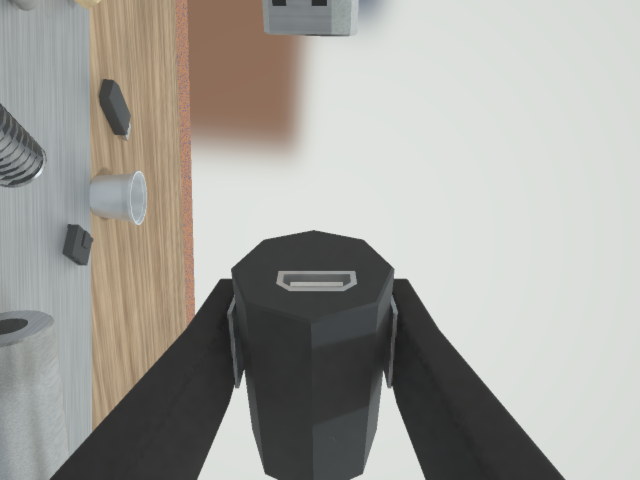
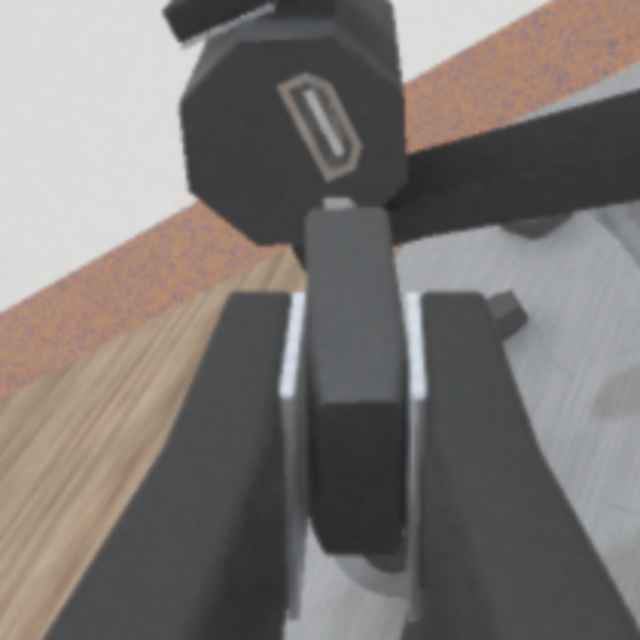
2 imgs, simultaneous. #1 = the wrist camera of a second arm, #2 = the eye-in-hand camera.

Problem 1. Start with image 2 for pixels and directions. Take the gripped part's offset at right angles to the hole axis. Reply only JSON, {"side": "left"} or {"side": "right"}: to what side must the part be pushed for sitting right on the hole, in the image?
{"side": "left"}

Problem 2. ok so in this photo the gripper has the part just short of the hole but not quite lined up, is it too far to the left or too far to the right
too far to the right

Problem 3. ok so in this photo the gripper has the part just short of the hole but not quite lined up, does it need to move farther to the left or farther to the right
farther to the left

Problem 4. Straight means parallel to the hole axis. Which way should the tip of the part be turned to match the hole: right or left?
Right

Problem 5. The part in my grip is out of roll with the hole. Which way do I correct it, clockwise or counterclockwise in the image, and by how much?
Counterclockwise, by 25°.

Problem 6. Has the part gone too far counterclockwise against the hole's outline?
No

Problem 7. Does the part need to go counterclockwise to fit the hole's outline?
Yes
